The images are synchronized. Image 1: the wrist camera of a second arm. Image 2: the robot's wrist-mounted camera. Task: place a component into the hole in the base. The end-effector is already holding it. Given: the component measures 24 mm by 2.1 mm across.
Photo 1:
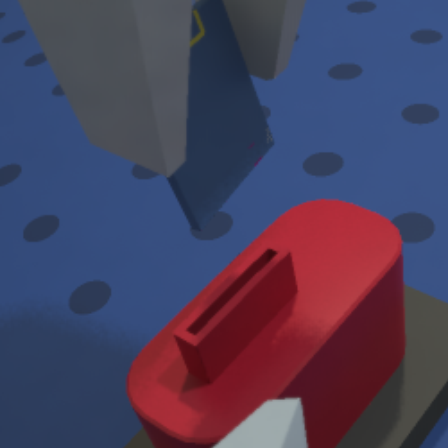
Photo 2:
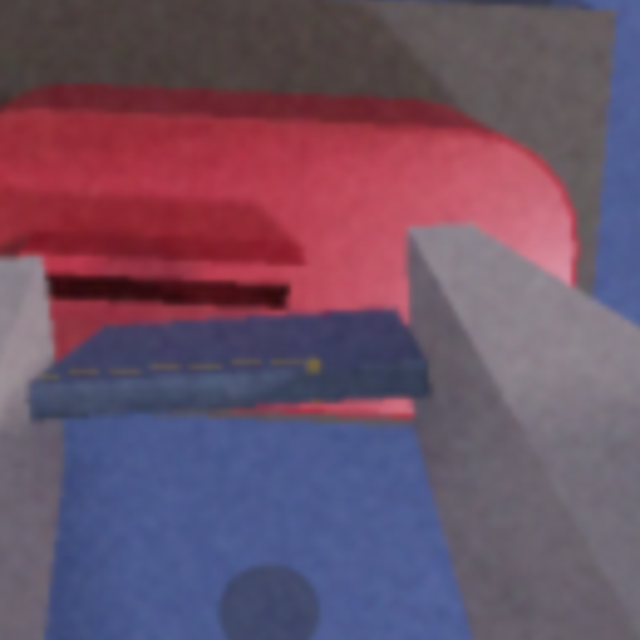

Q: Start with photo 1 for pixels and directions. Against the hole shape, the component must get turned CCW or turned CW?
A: CW
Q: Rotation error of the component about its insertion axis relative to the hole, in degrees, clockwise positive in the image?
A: -7
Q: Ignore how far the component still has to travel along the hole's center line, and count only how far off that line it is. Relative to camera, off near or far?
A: Far
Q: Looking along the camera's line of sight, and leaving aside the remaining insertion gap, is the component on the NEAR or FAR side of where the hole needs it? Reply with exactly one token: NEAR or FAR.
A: FAR
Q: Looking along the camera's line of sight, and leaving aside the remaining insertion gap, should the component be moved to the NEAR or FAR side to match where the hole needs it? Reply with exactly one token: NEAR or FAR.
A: NEAR
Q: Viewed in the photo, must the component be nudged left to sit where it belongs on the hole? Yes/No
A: Yes
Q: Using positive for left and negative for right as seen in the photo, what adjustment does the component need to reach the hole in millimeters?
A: +5 mm
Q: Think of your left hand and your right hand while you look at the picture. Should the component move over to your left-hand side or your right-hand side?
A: It should move over to the left-hand side.
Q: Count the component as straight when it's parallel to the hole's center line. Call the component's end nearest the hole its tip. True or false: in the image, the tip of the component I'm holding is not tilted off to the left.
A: True
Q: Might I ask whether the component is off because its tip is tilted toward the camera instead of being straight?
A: Yes
